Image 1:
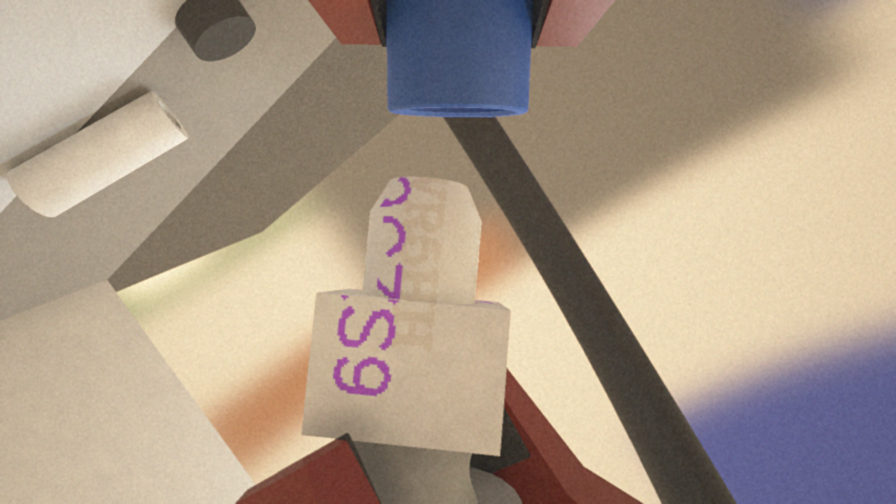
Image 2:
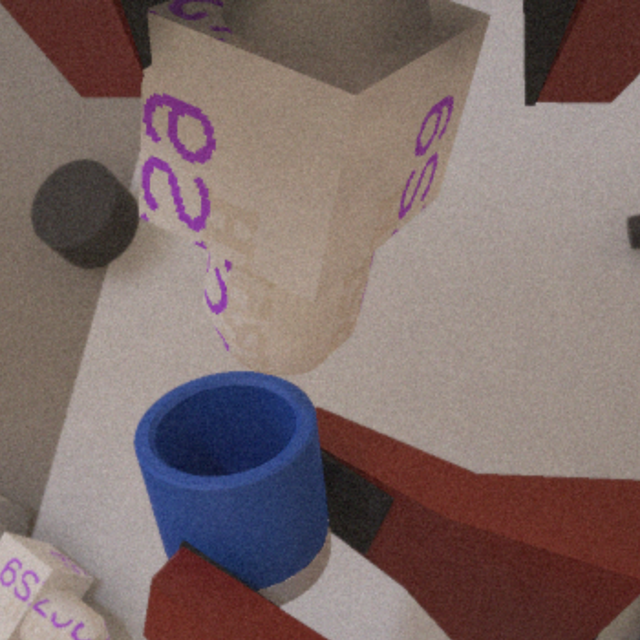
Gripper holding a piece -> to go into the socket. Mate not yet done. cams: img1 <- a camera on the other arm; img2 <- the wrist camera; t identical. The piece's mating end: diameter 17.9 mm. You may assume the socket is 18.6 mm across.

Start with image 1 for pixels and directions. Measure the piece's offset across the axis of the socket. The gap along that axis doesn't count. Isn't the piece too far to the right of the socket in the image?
No

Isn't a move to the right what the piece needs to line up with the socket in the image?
Yes

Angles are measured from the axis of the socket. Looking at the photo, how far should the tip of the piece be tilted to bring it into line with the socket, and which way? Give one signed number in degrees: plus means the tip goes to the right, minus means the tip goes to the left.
-4°

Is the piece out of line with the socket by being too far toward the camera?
Yes

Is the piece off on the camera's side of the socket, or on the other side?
the camera's side

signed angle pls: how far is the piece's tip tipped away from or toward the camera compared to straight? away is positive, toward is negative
+15°

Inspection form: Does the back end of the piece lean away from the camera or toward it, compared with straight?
The back end leans 15° toward the camera.

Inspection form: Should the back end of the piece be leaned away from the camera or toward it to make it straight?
The back end should be leaned 15° away from the camera.
